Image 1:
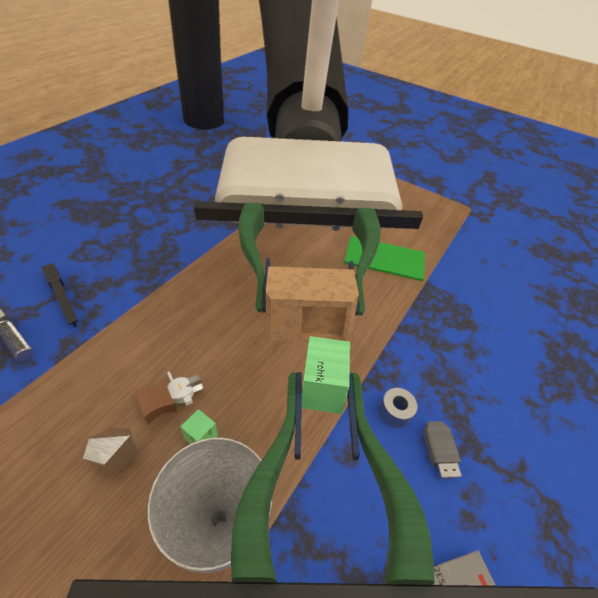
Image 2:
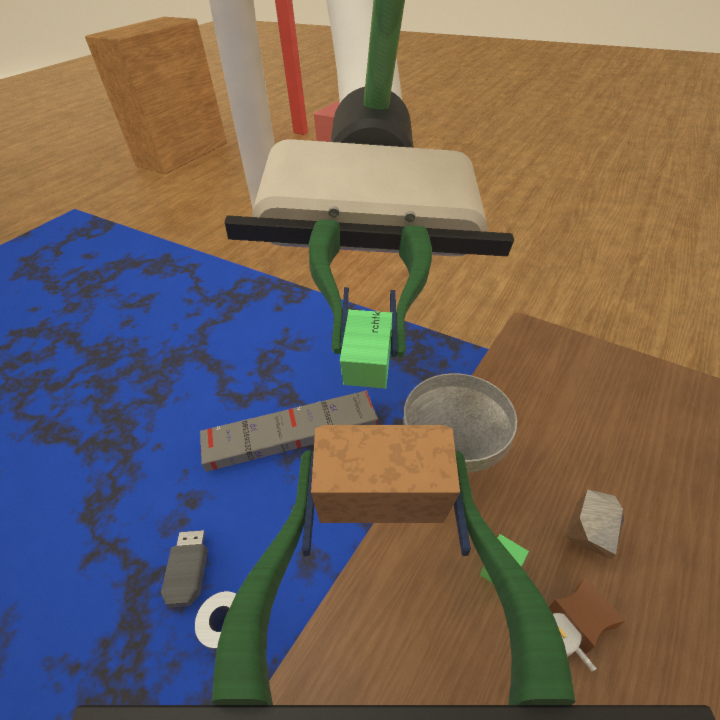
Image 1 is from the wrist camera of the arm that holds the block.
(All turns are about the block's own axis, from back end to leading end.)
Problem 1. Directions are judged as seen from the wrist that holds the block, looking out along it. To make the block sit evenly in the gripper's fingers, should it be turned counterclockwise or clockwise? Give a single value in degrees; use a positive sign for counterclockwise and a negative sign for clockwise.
5
